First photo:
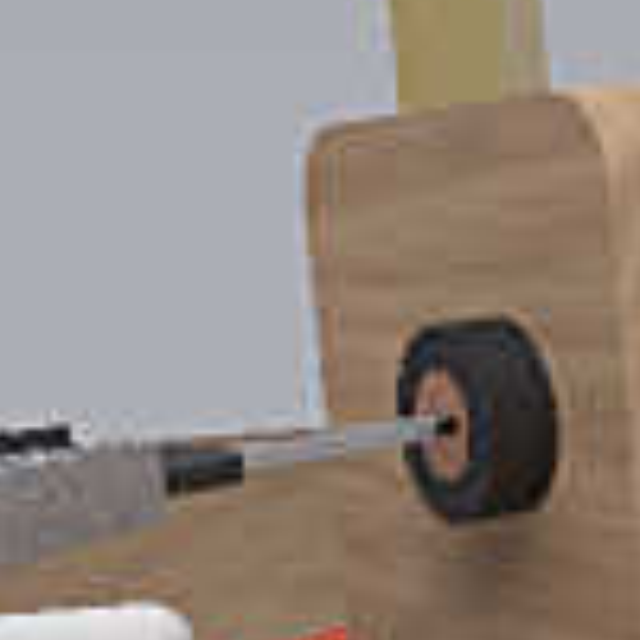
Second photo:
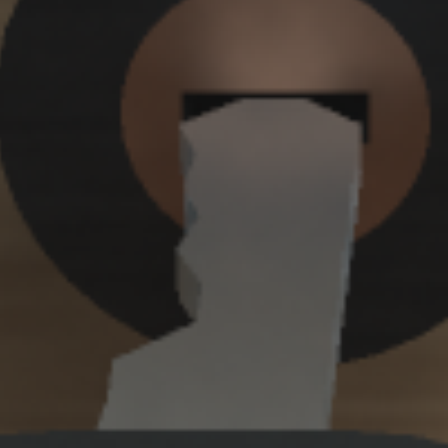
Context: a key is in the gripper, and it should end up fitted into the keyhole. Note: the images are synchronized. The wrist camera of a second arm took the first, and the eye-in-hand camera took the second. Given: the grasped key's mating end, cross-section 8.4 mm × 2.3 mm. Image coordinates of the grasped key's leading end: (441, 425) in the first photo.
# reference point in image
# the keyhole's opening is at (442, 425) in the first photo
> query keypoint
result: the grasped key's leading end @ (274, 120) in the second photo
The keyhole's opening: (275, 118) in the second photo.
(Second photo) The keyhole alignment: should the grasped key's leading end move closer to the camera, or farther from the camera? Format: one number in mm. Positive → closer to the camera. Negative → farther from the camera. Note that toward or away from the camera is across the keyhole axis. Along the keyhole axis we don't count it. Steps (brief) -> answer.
The second photo: tip at (274, 120), keyhole at (275, 118)
The first photo: tip at (441, 425), keyhole at (442, 425)
Let g be the gap along the axis, d the offset away from the second photo's camera, and s the offset to the right in the second photo
s ≈ 0.0 mm
In the second photo it looks 0.1 mm out along the axis: 0.42 g + 0.91 d = 0.1
In the first photo it looks 0.2 mm out along the axis: 0.89 g + 0.15 d - 0.42 s = 0.2
Solving: g = 0.2 mm, d = 0.0 mm
Answer: 0.0
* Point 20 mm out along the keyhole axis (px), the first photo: (302, 446)
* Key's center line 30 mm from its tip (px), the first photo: (229, 459)
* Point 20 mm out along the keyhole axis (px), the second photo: (234, 322)
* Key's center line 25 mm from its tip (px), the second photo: (220, 390)
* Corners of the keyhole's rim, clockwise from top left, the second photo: (181, 92), (368, 92), (369, 144), (183, 144)
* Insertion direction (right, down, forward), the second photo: [0.00, -0.32, 0.95]
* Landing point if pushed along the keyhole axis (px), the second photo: (275, 119)
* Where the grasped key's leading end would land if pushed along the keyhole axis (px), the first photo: (442, 425)
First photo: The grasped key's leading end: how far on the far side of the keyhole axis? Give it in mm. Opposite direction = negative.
0.0
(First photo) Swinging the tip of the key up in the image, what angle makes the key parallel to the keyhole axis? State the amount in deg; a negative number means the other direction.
0
